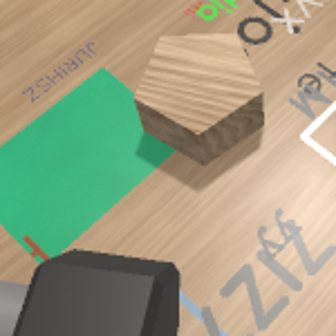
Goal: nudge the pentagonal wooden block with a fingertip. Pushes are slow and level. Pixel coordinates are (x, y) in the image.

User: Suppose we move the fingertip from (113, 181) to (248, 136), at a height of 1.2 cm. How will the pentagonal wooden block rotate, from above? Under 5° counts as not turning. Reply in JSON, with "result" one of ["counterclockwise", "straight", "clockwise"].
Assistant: {"result": "counterclockwise"}
